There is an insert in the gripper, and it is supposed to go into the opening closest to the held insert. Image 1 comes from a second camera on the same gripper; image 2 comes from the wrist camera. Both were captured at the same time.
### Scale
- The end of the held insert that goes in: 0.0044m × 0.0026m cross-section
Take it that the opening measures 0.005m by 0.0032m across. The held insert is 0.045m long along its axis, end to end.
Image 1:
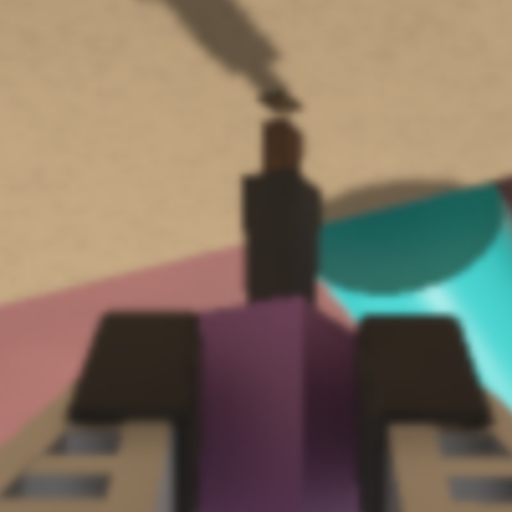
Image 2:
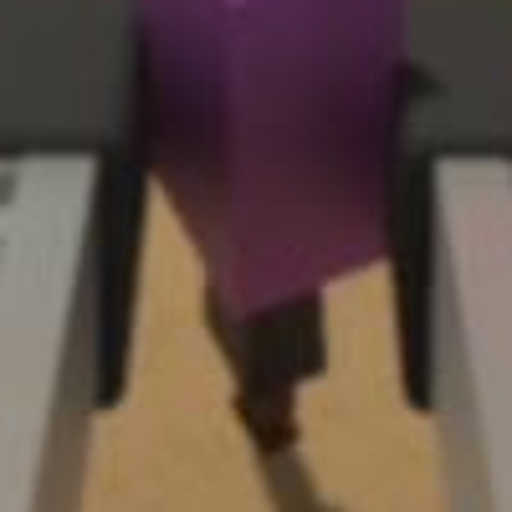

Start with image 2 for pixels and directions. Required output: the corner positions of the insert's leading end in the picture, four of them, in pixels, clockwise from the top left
[229, 376], [267, 361], [298, 417], [259, 432]
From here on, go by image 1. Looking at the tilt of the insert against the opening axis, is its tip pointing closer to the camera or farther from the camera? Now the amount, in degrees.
Closer, 3°
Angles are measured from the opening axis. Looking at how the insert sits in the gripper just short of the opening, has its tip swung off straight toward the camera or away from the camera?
Its tip has swung 3° toward the camera.
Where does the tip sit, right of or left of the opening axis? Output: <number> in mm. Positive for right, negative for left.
0.0
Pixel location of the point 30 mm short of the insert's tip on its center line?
[279, 454]
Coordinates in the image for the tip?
[282, 126]
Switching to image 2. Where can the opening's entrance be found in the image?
[266, 417]
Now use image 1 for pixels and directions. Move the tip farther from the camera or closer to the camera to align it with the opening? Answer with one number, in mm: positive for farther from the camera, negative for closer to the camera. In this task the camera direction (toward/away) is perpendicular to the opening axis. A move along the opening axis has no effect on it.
0.0
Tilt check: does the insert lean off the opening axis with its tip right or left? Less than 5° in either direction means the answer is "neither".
neither
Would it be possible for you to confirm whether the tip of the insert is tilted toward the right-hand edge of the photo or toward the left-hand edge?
It is tilted toward the right-hand edge.
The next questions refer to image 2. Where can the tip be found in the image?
[263, 396]
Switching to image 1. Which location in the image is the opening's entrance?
[280, 103]
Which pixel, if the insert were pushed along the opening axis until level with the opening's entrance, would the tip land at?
[280, 103]
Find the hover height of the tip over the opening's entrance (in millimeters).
2.3 mm
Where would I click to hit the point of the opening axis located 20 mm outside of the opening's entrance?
[293, 309]
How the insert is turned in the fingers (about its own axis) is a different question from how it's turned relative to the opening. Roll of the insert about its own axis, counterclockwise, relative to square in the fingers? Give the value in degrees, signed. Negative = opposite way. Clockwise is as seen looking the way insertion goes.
25
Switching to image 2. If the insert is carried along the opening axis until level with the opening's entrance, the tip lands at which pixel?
[266, 416]
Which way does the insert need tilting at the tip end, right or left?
Right
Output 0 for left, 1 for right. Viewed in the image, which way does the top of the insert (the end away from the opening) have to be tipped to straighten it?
0
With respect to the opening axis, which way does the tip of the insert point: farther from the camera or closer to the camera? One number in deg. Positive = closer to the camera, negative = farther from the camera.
3
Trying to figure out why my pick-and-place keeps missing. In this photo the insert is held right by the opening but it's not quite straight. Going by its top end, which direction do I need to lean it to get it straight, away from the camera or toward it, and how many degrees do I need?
Toward the camera, 3°
